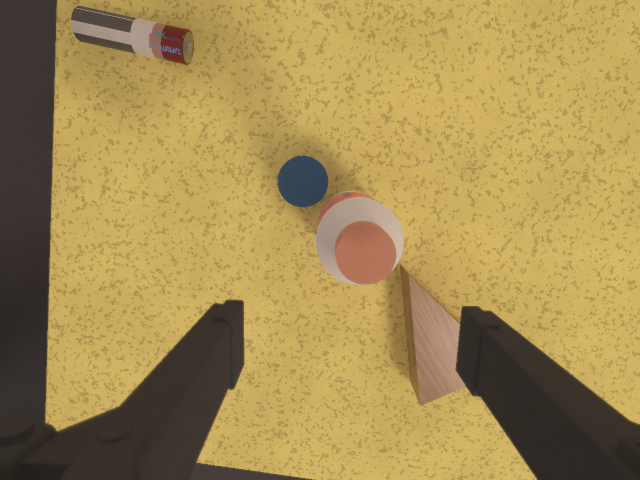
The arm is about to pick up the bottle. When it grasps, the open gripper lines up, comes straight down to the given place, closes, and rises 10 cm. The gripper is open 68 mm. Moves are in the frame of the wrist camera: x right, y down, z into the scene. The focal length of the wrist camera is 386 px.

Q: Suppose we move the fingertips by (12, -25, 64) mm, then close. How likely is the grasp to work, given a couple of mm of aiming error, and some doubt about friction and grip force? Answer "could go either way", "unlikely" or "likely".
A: likely

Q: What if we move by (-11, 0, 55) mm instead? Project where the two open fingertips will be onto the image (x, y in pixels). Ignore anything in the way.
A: (244, 304) and (391, 308)

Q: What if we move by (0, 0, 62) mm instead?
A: (269, 301) and (411, 305)

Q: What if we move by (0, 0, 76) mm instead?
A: (273, 297) and (405, 301)
